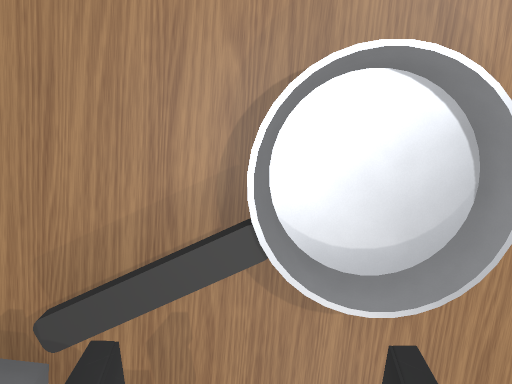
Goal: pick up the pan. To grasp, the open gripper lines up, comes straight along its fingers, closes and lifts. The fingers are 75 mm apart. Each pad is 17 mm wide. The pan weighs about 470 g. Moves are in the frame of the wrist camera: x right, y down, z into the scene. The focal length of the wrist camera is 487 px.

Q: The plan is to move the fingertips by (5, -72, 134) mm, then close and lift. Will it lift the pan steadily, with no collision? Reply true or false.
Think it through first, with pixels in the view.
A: Open fingertips: (196, 151) and (330, 153)
Their height above the table: 14 mm
Way in: clear.
The fingers overlap it by 25 mm from their tips.
Width at the pads: 11 mm
Once gripped, the pads press on it about 15° from head-on.
Weight: about 470 g
Center of mass: (358, 187)
That's more twist than the pads can resist.
Answer: false
